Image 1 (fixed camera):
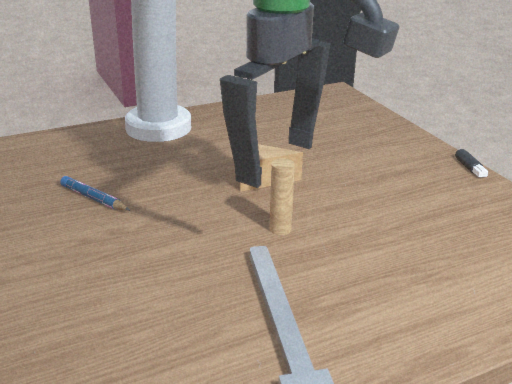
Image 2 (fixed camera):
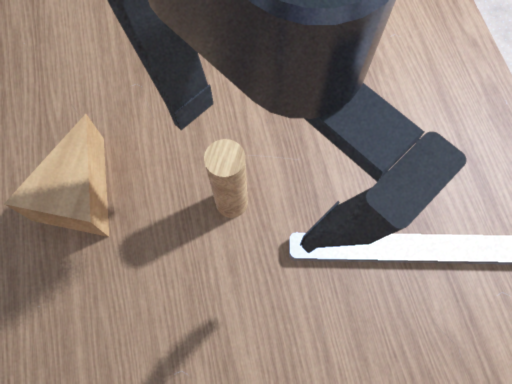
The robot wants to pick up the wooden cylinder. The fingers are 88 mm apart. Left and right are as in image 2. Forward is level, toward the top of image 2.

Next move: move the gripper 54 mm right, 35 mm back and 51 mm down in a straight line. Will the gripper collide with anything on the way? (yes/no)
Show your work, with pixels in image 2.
Path of the gripper's tip: (253, 170) to (344, 257)
Height above the table: 87 mm to 36 mm
After 18 mm, a finger hits the wooden cylinder at (214, 142).
Answer: yes
